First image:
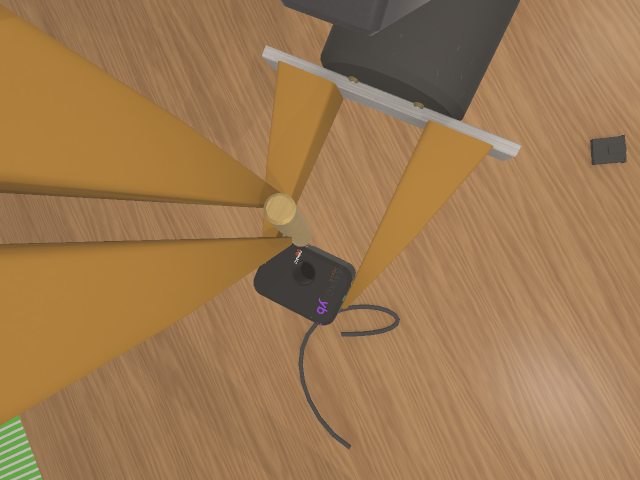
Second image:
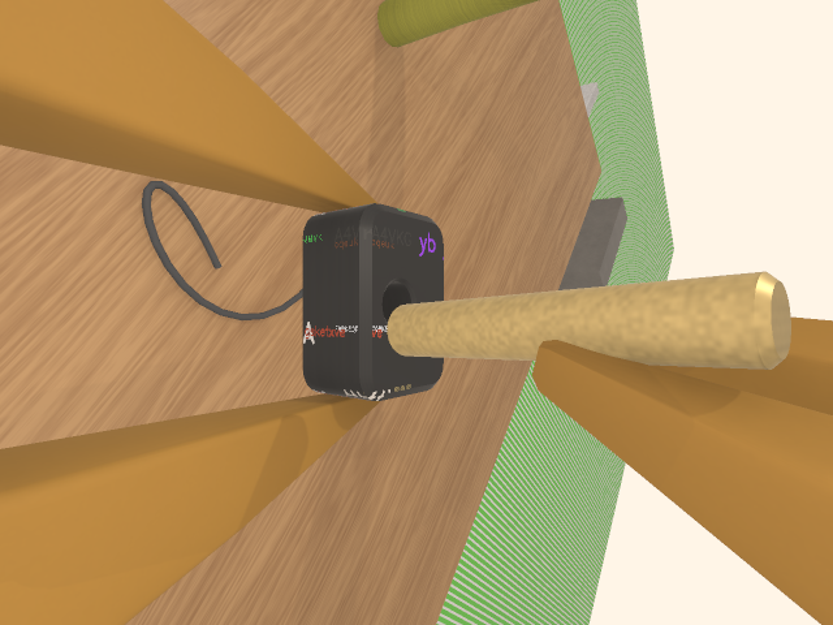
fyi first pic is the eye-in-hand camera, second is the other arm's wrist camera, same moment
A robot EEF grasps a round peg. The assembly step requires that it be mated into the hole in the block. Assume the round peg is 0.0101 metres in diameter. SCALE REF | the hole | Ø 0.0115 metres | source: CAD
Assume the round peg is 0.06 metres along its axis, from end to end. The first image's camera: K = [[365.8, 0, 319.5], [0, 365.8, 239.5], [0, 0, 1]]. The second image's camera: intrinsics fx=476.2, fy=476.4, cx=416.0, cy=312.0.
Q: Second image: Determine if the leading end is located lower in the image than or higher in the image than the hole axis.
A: Lower
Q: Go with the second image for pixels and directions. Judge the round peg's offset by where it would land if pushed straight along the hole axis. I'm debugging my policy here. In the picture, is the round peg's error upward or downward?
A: Downward
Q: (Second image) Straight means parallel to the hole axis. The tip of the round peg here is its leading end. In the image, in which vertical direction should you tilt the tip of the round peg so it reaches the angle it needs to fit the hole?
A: Up
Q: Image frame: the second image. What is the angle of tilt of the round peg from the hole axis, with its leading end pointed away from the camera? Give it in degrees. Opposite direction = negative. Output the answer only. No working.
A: 11
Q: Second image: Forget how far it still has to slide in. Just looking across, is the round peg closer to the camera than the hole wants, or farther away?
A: closer
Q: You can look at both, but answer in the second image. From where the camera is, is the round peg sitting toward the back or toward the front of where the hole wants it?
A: front
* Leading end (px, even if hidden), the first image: [301, 236]
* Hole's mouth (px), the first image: [303, 273]
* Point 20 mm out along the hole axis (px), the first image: [292, 278]
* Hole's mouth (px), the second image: [400, 304]
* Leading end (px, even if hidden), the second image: [404, 330]
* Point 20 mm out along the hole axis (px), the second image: [469, 304]
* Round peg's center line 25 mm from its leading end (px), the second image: [506, 327]
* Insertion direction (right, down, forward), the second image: [-0.79, 0.00, 0.61]
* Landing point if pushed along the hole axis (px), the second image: [345, 328]
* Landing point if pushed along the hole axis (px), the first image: [308, 235]
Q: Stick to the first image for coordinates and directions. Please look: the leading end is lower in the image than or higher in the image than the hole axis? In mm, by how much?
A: 19.3 mm higher
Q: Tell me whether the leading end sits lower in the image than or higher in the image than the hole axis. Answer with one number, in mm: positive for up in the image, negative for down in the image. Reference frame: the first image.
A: 19.3
